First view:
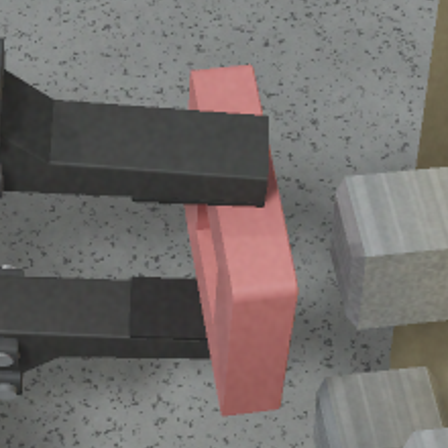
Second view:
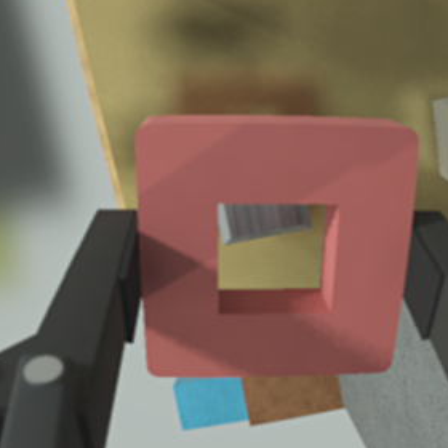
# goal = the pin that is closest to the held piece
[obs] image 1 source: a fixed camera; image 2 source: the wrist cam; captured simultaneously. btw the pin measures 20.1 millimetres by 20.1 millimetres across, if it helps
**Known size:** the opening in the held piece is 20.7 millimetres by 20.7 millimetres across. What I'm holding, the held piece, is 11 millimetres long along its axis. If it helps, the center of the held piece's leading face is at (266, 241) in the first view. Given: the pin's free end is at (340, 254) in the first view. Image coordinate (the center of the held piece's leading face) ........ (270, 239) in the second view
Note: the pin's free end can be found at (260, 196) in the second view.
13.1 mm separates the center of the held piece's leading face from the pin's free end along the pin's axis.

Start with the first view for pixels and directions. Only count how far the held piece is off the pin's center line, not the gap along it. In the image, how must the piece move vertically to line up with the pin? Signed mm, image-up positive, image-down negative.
-3.7 mm
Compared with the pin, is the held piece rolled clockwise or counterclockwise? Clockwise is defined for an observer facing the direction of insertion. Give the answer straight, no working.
Clockwise
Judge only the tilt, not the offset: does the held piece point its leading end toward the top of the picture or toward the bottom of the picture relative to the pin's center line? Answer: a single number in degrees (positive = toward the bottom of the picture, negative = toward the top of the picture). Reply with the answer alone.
-1
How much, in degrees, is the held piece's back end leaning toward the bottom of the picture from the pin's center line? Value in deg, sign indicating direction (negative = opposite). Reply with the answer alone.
1
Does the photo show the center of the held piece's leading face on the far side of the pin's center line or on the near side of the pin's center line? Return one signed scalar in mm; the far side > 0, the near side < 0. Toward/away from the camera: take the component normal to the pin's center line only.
3.4
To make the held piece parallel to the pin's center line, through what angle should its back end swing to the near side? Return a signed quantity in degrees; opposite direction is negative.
0
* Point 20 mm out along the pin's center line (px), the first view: (233, 265)
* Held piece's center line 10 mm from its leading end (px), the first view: (213, 248)
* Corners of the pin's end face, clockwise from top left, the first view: (335, 193), (352, 257), (346, 315), (329, 251)
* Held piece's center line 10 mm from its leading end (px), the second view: (276, 258)
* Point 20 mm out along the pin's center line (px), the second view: (269, 227)
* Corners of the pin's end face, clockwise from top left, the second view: (215, 167), (291, 153), (303, 224), (230, 238)
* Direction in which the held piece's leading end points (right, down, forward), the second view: [-0.01, -0.36, 0.93]
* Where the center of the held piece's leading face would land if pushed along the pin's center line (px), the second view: (264, 218)
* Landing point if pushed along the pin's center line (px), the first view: (335, 234)
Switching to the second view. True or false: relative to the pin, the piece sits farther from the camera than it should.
True
